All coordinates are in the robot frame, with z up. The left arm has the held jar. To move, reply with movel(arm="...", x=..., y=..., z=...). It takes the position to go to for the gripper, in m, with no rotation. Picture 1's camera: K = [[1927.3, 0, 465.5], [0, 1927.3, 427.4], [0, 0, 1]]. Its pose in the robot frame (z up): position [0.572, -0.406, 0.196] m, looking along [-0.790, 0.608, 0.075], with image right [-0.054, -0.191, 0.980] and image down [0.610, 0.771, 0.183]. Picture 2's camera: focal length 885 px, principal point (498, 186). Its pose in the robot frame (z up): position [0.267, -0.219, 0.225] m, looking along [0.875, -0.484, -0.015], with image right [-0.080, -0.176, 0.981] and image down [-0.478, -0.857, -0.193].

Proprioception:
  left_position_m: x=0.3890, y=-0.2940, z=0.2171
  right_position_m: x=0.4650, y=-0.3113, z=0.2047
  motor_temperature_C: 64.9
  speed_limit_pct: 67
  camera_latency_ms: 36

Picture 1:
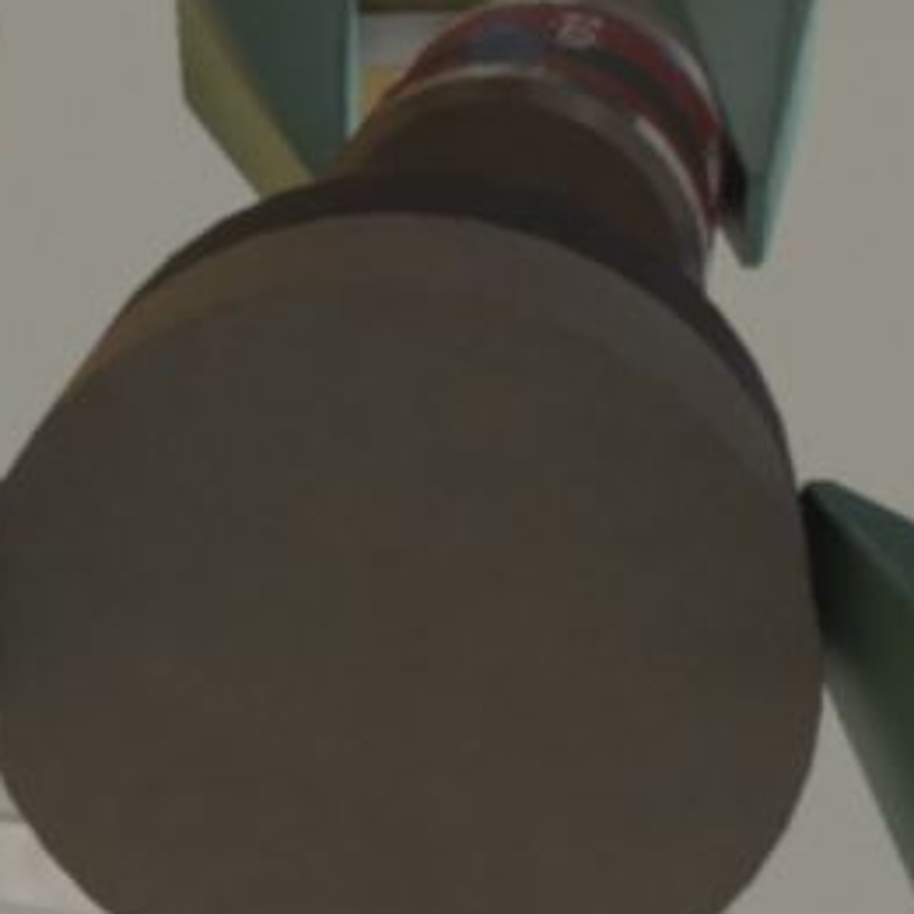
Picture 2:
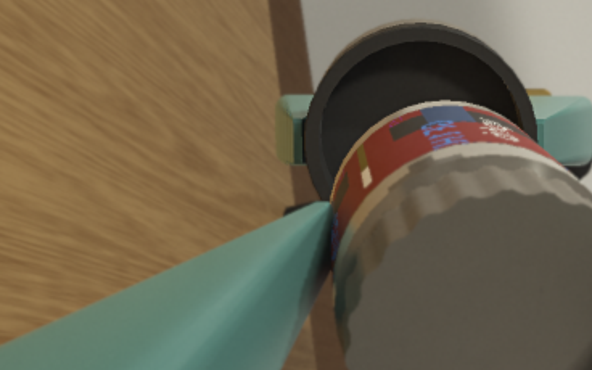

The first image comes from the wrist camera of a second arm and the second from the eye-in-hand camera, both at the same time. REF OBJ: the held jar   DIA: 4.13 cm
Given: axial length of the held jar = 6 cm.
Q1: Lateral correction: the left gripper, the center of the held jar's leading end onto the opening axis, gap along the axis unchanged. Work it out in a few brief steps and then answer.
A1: Now at x=0.3890, y=-0.2940, z=0.2171
Move by x=0.0002, y=0.0014, z=-0.0016
x: 0.3890 + 0.0002 = 0.3892
y: -0.2940 + 0.0014 = -0.2926
z: 0.2171 - 0.0016 = 0.2155
So: movel(arm="left", x=0.3892, y=-0.2926, z=0.2155)
